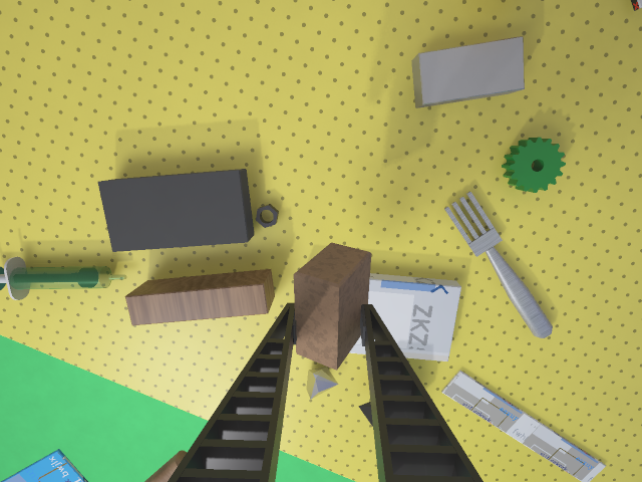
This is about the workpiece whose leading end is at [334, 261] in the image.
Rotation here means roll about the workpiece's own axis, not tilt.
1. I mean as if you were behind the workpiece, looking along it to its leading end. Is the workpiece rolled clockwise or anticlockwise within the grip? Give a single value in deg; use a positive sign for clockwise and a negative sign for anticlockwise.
-27
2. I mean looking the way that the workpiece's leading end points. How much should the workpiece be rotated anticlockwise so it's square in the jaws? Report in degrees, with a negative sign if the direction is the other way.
-27
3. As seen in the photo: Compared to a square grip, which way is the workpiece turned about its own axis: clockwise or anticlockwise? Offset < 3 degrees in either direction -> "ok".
clockwise
